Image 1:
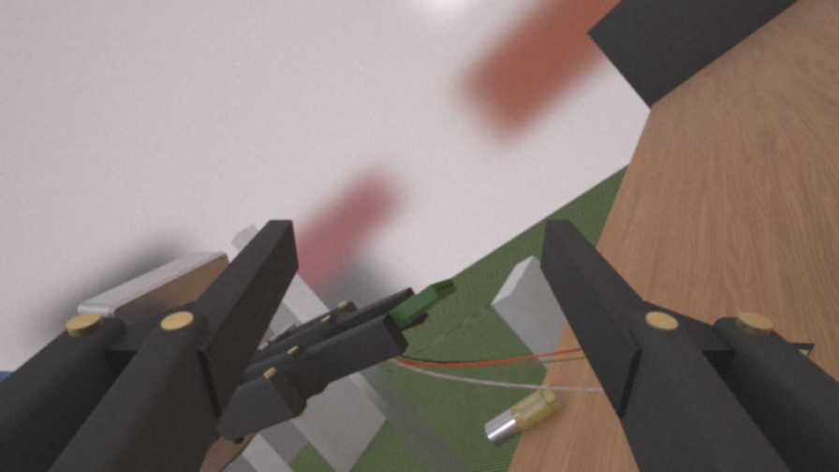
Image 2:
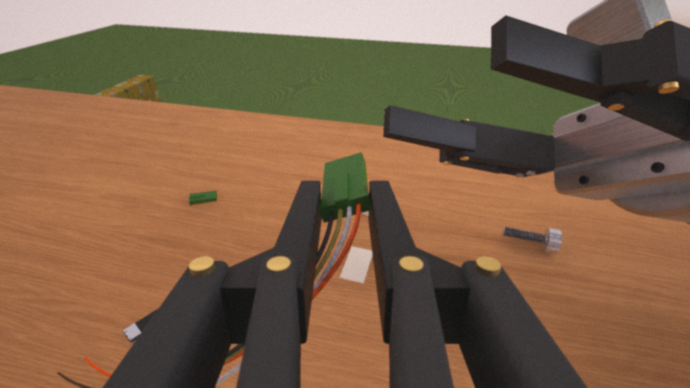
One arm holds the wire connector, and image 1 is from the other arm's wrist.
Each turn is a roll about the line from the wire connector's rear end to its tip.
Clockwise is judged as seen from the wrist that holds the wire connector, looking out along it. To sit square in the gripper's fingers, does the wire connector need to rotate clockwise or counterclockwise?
Clockwise
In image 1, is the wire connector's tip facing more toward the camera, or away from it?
Toward
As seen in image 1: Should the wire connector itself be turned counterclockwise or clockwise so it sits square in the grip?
Counterclockwise
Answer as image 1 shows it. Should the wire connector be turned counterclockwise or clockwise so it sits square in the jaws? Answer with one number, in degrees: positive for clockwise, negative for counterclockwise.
-19
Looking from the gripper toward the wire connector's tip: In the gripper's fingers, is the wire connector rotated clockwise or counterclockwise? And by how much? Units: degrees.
Counterclockwise, 19 degrees
